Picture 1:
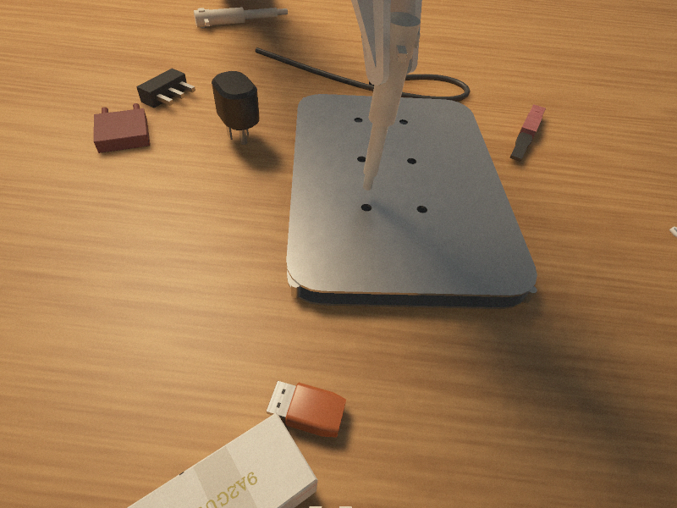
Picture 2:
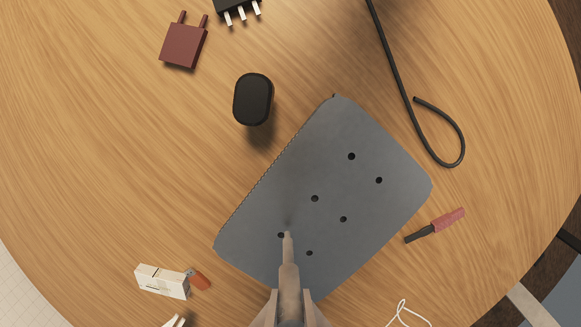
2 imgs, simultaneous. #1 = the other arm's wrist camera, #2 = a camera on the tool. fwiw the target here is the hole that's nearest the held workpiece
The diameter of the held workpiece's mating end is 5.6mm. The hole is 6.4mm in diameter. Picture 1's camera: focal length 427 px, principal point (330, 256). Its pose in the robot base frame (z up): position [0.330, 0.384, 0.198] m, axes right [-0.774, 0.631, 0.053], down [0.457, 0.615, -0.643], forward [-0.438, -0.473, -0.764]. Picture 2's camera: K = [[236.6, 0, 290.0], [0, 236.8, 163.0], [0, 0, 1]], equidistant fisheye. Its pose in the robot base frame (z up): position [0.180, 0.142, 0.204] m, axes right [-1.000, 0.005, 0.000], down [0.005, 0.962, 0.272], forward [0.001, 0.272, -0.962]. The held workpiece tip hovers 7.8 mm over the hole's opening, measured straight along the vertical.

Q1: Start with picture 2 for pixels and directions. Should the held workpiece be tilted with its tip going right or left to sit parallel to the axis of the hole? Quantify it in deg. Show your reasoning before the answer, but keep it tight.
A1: Tip at (287, 233)
50 mm back along its center line: (288, 273)
If it were straight, that would be at (286, 272)
The difference has a component of 2.4 px right
At about 1.48 px/mm, that's 2.4 / 1.48 = 1.6 mm
Its tail end leans asin(1.6 / 50) = 2° that way, so its tip points left
So: 2° right
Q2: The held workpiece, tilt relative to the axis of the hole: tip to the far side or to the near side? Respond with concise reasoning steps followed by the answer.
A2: If it were straight, the held workpiece would be seen about 33° from end-on
It's seen about 34° from end-on
Its tail end leans 34 - 33 = 1° to the far side, so its tip points to the near side
So: near side
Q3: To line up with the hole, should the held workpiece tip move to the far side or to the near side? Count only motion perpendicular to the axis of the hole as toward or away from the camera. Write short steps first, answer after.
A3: Picture 2: tip at (287, 233), hole at (281, 235)
Picture 1: tip at (367, 187), hole at (366, 207)
Let g be the gap along the axis, d the offset away from picture 2's camera, and s the offset to the right in picture 2
s ≈ 5.5 mm
In picture 2 it looks -2.0 mm out along the axis: 0.55 g + 0.84 d - 0.02 s = -2.0
In picture 1 it looks 11.8 mm out along the axis: 0.73 g - 0.48 d + 0.48 s = 11.8
Solving: g = 7.7 mm, d = -7.3 mm
So: far side
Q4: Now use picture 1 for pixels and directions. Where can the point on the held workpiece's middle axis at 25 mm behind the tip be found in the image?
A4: (374, 152)
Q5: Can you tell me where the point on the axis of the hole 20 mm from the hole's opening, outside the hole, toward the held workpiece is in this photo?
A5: (370, 181)
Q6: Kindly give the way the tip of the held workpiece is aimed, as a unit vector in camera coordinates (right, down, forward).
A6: [-0.10, 0.64, 0.76]
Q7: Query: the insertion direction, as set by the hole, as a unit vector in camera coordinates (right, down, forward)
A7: [-0.05, 0.64, 0.76]
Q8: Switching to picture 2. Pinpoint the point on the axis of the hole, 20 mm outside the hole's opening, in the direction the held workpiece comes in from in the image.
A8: (280, 248)
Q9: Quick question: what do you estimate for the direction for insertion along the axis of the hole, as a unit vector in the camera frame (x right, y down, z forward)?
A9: [0.00, -0.27, 0.96]
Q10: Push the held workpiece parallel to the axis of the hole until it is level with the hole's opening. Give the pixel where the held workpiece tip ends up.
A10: (287, 228)
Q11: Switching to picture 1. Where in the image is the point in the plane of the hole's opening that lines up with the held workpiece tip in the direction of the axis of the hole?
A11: (365, 197)
